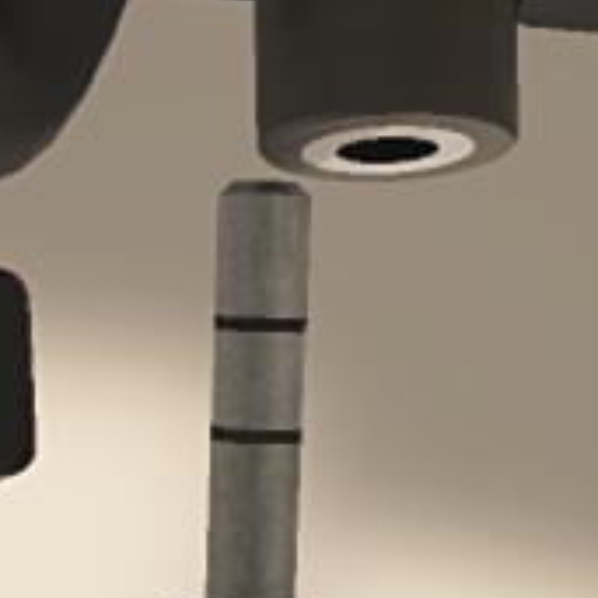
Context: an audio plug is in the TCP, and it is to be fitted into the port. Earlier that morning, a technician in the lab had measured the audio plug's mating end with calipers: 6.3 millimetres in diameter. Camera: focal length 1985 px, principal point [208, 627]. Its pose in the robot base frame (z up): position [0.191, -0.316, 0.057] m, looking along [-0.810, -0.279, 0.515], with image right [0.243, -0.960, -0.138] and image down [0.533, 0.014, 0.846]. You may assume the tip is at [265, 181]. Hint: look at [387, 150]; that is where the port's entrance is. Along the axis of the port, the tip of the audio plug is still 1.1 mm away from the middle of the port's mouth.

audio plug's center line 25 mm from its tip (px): [252, 548]
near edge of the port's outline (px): [388, 135]
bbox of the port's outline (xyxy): [335, 135, 439, 163]
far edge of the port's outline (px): [386, 163]
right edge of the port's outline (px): [439, 147]
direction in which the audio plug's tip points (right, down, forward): [0.03, -0.98, -0.17]
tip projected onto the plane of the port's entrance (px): [265, 165]
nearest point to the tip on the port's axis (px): [388, 166]
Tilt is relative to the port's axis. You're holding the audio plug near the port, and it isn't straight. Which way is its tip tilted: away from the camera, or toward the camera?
toward
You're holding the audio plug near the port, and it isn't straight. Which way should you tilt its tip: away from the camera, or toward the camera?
away
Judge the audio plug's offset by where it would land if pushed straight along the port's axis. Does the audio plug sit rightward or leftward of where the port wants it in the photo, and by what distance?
Leftward, 8 mm
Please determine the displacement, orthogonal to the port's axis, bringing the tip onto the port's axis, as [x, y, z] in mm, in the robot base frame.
[4.5, -6.8, -3.0]
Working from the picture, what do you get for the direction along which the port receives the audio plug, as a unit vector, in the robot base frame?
[-0.56, 0.00, -0.83]
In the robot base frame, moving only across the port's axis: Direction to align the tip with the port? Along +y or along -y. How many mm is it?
-y, 7 mm
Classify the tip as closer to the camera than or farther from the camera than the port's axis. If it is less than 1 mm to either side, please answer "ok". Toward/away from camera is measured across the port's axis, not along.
farther
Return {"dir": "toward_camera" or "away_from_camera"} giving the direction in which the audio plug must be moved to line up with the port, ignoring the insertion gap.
{"dir": "toward_camera"}
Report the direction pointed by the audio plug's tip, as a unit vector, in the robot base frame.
[-0.38, 0.00, -0.93]
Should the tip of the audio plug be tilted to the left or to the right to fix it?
The tip should be tilted to the left.
